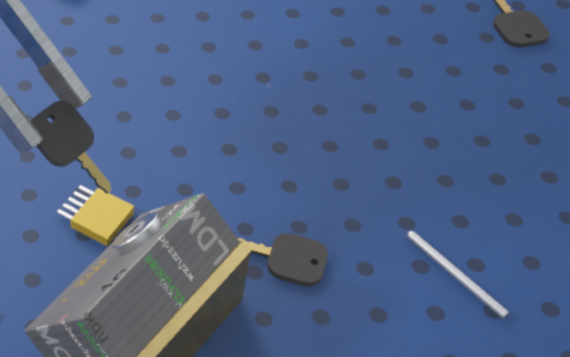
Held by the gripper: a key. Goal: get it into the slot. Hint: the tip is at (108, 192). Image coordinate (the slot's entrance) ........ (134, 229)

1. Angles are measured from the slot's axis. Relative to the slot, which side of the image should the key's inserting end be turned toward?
Left
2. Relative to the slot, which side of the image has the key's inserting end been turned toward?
Right
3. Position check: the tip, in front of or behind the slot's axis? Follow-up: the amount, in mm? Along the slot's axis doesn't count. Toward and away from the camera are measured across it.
Hard to tell from this view: probably between 9.0 mm in front and 4.0 mm behind. A closer look or another angle would help.
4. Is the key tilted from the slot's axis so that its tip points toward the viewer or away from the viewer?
toward
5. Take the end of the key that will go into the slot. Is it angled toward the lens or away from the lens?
Toward the lens
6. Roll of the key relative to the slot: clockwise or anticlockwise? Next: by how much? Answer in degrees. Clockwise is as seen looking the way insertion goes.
Can't tell exactly from this view: somewhere between 25° clockwise and 22° anticlockwise. A closer look or another angle would help.
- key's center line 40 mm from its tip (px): (55, 126)
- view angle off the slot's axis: 77°
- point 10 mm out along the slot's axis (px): (121, 212)
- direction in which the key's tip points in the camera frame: [0.62, 0.77, -0.11]
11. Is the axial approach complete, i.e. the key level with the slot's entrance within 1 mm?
no
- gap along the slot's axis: 21.3 mm
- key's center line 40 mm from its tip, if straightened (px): (58, 125)
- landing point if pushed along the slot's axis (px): (135, 227)
